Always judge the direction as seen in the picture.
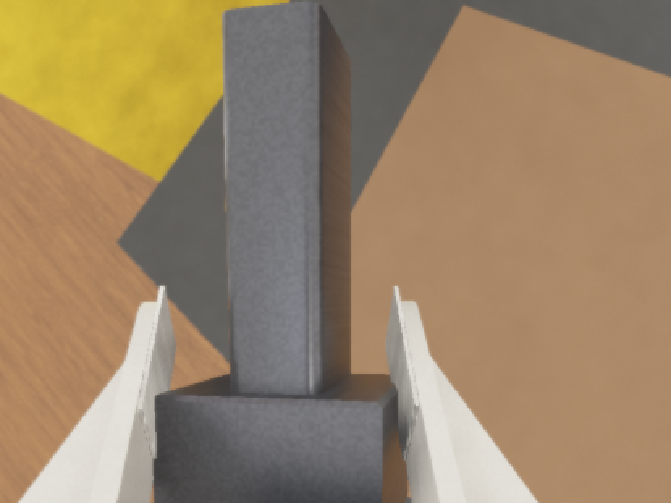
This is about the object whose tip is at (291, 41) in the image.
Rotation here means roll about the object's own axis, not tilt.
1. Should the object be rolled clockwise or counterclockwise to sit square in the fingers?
clockwise
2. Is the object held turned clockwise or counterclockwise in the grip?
counterclockwise
